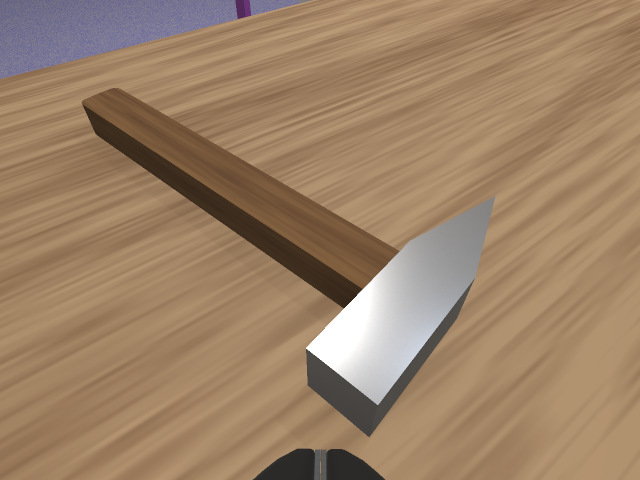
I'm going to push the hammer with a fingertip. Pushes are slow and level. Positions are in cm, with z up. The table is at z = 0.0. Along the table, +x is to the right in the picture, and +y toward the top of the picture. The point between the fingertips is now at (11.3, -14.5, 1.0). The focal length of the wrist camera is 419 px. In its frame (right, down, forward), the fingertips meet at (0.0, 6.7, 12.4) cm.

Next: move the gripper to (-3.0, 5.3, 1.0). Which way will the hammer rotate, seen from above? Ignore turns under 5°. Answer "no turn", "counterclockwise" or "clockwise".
no turn

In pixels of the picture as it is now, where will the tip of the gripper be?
(88, 112)

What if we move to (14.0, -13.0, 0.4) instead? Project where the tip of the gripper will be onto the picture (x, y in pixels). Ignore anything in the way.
(402, 419)

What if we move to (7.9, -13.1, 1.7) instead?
(210, 407)

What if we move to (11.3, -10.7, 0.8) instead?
(320, 350)
